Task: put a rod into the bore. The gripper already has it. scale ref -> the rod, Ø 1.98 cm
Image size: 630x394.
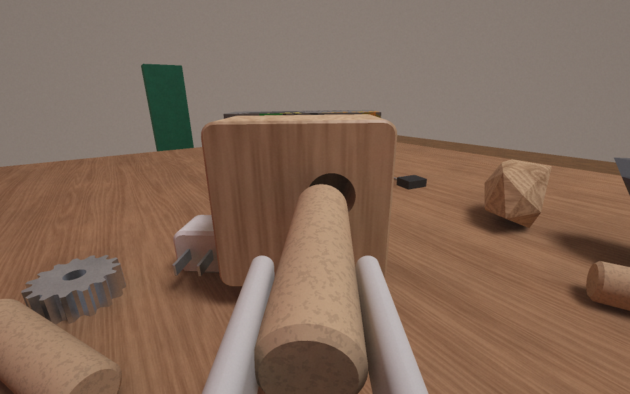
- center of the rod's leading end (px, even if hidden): (321, 206)
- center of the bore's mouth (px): (331, 197)
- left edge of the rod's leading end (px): (301, 208)
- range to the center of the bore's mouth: 12.4 cm
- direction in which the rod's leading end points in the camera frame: [0.05, -0.36, 0.93]
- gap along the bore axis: 9.3 mm
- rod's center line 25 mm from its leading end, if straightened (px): (323, 235)
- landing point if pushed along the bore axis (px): (321, 198)
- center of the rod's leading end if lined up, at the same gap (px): (332, 204)

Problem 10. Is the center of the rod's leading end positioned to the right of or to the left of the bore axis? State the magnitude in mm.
4.2 mm left

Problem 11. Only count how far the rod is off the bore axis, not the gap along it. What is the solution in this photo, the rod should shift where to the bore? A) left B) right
B

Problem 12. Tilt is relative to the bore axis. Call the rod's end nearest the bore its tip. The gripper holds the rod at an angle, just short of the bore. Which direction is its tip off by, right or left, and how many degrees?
Right, 3 degrees

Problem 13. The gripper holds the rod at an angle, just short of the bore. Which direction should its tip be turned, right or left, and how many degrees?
Left, 3 degrees

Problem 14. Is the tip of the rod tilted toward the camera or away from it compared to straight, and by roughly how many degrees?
Toward the camera, 2°

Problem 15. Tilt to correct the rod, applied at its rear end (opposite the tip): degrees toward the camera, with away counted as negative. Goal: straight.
2°

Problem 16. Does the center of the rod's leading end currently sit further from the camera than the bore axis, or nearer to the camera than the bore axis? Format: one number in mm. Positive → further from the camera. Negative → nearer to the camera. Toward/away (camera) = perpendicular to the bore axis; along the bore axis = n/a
0.4
